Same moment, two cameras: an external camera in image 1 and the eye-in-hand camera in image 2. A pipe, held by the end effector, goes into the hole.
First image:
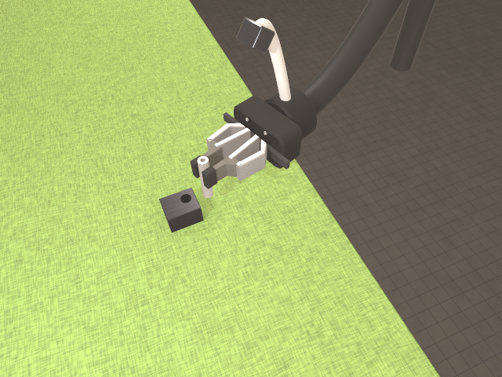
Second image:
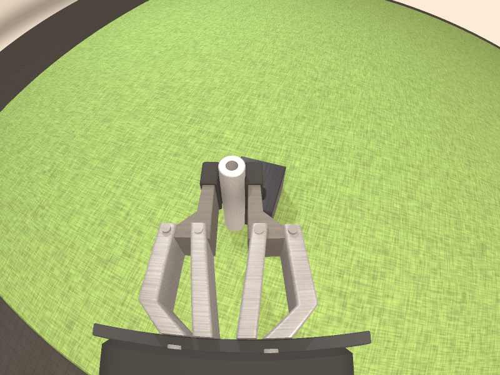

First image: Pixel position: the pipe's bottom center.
(208, 193)
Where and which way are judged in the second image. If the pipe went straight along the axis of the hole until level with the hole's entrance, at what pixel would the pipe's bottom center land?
(235, 223)
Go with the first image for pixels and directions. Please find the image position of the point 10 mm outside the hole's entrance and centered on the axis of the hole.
(184, 193)
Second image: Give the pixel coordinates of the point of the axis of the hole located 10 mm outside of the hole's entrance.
(257, 185)
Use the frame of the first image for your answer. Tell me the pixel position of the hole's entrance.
(185, 198)
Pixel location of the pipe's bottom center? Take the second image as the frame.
(234, 222)
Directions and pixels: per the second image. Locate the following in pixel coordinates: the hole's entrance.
(257, 193)
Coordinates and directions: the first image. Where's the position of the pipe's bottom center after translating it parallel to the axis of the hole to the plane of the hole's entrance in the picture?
(208, 195)
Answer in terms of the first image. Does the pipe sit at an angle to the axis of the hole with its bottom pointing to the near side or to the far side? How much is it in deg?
Near side, 2°
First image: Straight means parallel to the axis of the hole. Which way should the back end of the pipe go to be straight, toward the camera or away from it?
Toward the camera, by 2°.
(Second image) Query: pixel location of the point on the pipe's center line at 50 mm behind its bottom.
(232, 179)
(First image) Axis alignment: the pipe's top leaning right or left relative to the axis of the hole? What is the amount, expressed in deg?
Right, 1°
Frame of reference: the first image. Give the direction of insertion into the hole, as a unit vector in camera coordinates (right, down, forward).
[0.02, 0.62, 0.78]
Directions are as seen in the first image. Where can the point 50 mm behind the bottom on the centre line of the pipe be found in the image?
(203, 167)
